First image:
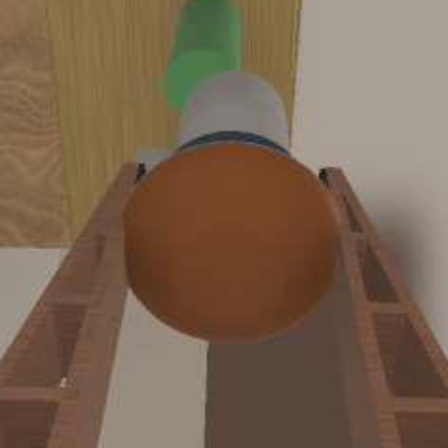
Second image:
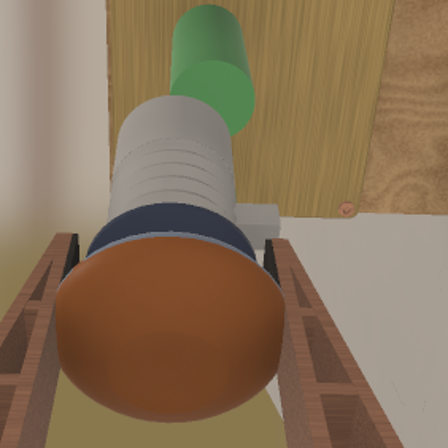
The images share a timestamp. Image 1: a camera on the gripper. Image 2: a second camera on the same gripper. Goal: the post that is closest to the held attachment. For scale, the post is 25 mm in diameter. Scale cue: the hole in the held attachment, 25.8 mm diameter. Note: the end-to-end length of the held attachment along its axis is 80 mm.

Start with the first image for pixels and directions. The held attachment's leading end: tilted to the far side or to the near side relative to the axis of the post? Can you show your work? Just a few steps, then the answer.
Leading end at (233, 118)
50 mm back along its center line: (231, 200)
If it were straight, that would be at (232, 218)
The difference has a component of 17.2 px to the near side
At about 3.6 px/mm, that's 17.2 / 3.6 = 4.8 mm
Its back end leans asin(4.8 / 50) = 6° that way, so its leading end points to the far side
Final answer: far side
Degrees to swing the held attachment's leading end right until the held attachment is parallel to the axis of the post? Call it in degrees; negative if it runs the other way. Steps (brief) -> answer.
Leading end at (233, 118)
50 mm back along its center line: (231, 200)
If it were straight, that would be at (232, 218)
The difference has a component of 1.8 px left
At about 4.37 px/mm, that's 1.8 / 4.37 = 0.4 mm
Its back end leans asin(0.4 / 50) = 0° that way
Final answer: 0
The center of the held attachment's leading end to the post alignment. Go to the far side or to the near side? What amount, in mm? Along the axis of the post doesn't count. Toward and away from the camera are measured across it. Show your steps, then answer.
The first image: leading end at (233, 118), post at (201, 86)
The second image: leading end at (174, 145), post at (212, 101)
Let g be the gap along the axis, d the offset away from the first image's camera, and s the offset to the right in the first image
s ≈ 10.5 mm
In the first image it looks 8.3 mm out along the axis: 0.42 g + 0.91 d - 0.05 s = 8.3
In the second image it looks 10.5 mm out along the axis: 0.38 g - 0.91 d - 0.15 s = 10.5
Solving: g = 26.1 mm, d = -2.4 mm
Final answer: 2.4 mm to the far side
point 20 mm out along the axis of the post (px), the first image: (198, 114)
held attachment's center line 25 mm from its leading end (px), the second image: (172, 199)
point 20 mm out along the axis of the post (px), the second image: (214, 130)
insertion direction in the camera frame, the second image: [0.02, -0.53, 0.85]
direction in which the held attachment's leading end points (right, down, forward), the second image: [0.02, -0.61, 0.80]
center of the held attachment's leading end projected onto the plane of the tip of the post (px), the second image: (175, 107)
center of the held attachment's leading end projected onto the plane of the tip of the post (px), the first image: (234, 81)
